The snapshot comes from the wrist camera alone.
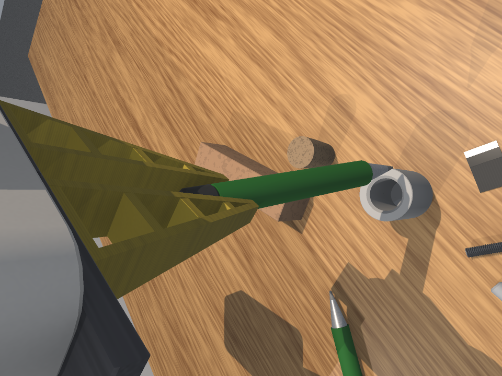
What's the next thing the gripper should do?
Swing the grasped marker's tail end 10.1 degrees toward the top of the picture and 12.4 degrees toward the viewer, pivoting on its leading end. Shift the grasped marker 16 mm toward the bottom of the picture and 8 mm away from the viewer. Then slide it straight in.
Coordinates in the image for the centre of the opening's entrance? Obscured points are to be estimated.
[384, 194]
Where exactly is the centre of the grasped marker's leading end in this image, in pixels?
[392, 167]
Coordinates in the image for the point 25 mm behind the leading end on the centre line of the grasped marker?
[363, 172]
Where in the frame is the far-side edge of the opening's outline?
[368, 193]
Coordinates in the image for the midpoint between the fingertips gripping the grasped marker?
[236, 197]
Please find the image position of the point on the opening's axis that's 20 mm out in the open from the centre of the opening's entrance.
[370, 194]
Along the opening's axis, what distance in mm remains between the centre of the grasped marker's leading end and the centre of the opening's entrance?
12 mm
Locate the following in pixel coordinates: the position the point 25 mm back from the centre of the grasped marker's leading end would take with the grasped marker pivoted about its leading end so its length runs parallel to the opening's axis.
[373, 164]
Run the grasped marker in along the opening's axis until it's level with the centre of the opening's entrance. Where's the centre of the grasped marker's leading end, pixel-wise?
[399, 168]
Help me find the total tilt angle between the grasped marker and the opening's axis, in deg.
15.9
